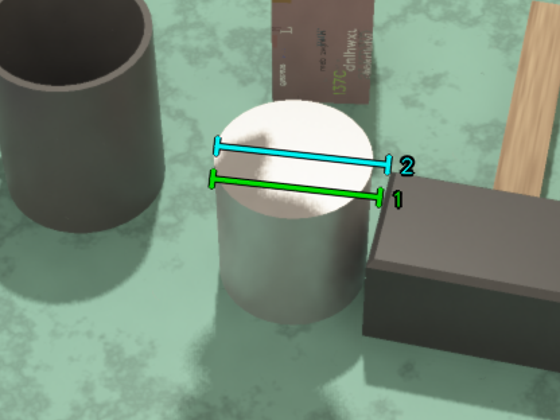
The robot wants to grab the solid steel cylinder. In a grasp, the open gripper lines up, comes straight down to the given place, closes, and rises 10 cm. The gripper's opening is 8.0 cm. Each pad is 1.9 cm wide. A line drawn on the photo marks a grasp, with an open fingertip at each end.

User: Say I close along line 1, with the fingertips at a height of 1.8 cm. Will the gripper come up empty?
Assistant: Yes
